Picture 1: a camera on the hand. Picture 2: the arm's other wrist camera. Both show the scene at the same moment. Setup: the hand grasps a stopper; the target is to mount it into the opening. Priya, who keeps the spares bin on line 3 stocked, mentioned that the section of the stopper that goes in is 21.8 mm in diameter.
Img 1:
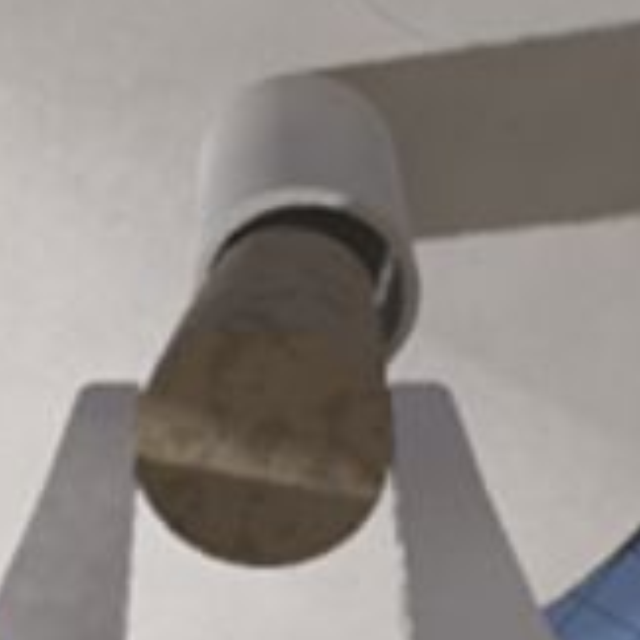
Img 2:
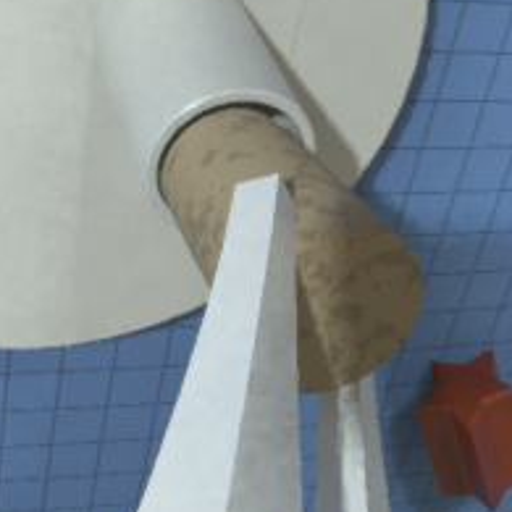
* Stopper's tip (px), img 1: (289,313)
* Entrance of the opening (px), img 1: (304,296)
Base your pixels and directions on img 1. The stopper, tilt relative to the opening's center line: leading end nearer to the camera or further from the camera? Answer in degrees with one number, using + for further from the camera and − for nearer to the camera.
8
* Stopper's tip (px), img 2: (227,171)
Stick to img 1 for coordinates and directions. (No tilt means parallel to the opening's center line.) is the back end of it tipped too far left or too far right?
left
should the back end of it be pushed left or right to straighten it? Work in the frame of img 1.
right
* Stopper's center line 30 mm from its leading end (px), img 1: (266,417)
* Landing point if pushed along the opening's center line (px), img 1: (288,302)
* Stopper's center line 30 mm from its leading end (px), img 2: (313,283)
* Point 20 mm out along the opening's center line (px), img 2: (273,253)
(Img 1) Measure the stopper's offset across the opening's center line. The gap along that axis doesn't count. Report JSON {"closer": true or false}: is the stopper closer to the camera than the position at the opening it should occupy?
{"closer": false}
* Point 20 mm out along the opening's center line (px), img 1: (309,383)
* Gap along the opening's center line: 2.7 mm
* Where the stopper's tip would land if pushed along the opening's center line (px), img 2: (222,160)
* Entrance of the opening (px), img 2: (231,166)
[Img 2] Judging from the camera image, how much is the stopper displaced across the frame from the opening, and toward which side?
0.9 mm toward the left
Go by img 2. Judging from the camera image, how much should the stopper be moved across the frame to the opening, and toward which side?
0.9 mm toward the right
